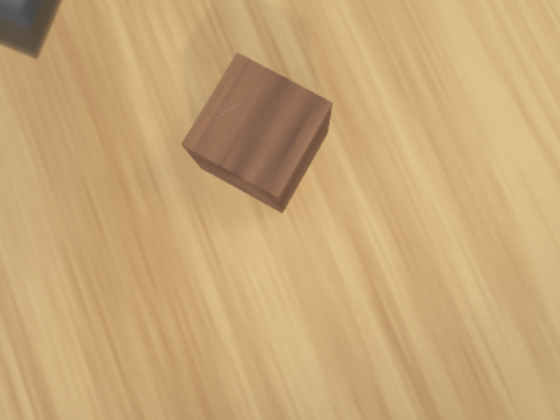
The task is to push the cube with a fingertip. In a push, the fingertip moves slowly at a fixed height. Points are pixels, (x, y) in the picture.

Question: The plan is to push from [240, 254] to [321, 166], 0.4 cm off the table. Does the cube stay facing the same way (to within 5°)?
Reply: No.
